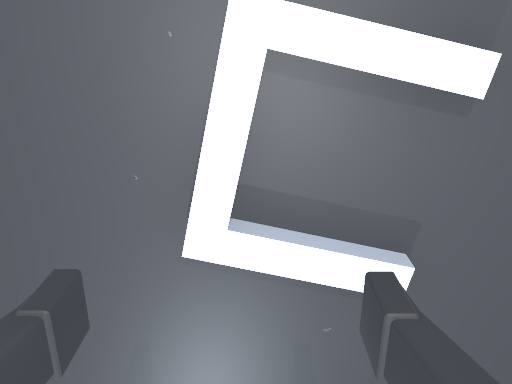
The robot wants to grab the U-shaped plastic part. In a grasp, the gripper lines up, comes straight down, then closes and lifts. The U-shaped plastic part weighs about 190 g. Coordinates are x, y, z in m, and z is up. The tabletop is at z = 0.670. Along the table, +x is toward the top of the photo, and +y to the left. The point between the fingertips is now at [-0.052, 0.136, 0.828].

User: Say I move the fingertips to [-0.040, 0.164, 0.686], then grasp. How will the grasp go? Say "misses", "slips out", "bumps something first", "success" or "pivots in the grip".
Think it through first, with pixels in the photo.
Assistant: Open fingertips: [125, 145] and [264, 146]
Their height above the table: 0.016 m
Way in: clear.
The fingers overlap it by 0.004 m from their tips.
Width at the pads: 0.028 m
Once gripped, the pads press on it head-on.
Weight: about 190 g
Center of mass: [298, 153], 0.048 m horizontally from the middle of where it's gripped
The pads can hold that.
Answer: success

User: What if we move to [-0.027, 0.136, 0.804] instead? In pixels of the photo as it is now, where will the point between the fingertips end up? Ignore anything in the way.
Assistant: [227, 196]

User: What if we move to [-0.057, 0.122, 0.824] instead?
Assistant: [267, 306]

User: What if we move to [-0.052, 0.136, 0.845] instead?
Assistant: [219, 338]

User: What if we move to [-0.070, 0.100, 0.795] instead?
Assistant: [320, 289]

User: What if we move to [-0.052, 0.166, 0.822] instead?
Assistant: [131, 289]

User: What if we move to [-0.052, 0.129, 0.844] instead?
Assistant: [243, 335]

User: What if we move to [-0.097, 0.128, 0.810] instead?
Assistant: [250, 372]

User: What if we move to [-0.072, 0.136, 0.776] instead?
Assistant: [234, 268]
